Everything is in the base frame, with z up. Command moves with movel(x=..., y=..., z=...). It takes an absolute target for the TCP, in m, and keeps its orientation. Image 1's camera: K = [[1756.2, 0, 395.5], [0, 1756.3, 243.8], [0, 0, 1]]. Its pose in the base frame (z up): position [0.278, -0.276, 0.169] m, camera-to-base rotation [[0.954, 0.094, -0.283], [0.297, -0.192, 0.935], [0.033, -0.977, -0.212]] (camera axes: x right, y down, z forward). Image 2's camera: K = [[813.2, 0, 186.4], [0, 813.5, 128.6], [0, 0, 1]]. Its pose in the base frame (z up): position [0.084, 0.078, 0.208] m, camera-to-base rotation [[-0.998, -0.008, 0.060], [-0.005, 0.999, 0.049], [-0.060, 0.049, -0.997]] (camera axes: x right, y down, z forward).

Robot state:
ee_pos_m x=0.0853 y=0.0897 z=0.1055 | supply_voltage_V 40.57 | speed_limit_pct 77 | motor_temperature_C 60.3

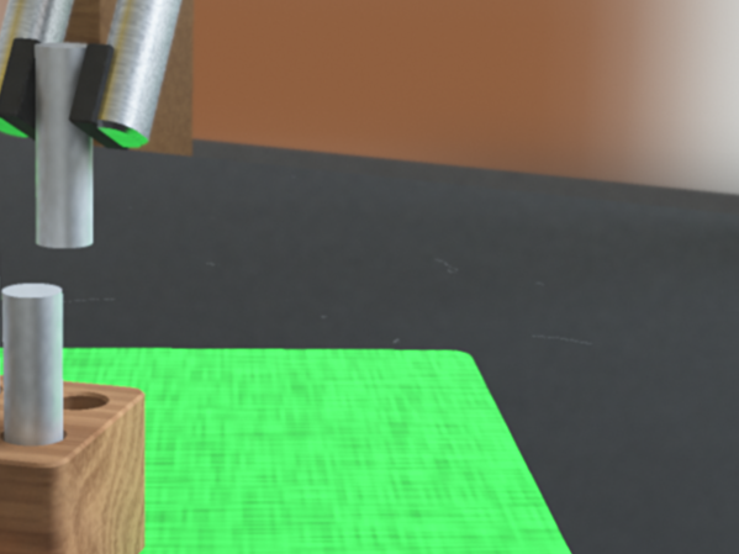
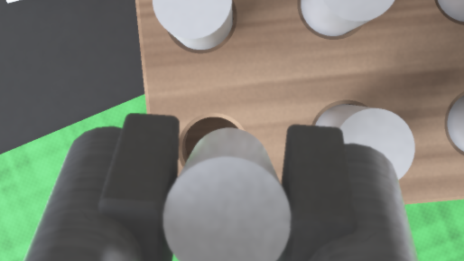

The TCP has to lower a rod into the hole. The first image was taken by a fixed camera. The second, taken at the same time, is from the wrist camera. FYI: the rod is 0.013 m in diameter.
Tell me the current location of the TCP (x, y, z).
x=0.0853 y=0.0897 z=0.1055

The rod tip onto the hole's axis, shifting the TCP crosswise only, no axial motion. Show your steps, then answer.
Now at x=0.0853 y=0.0897 z=0.1055
Move by x=0.0035 y=-0.0003 z=0.0000
x: 0.0853 + 0.0035 = 0.0888
y: 0.0897 - 0.0003 = 0.0894
z: 0.1055 + 0.0000 = 0.1055
=> movel(x=0.0888, y=0.0894, z=0.1055)

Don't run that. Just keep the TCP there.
movel(x=0.0853, y=0.0897, z=0.1055)
